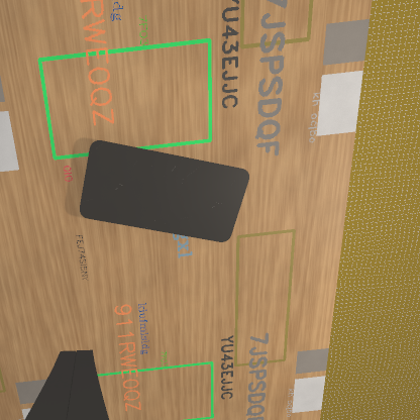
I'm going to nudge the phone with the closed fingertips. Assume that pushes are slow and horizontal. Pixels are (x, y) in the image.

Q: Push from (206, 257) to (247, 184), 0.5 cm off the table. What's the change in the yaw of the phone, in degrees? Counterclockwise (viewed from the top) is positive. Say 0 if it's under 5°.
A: 34
